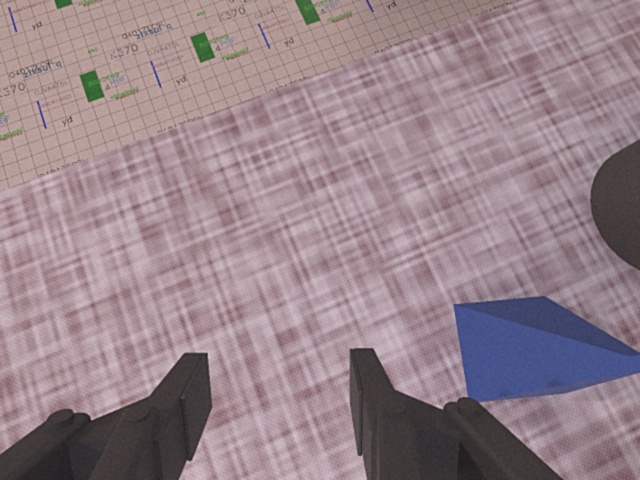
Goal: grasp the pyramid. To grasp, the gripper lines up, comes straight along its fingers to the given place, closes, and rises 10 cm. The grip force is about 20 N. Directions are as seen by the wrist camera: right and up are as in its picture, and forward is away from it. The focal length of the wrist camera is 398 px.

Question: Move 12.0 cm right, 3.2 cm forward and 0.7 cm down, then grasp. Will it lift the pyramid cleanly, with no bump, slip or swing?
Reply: Yes
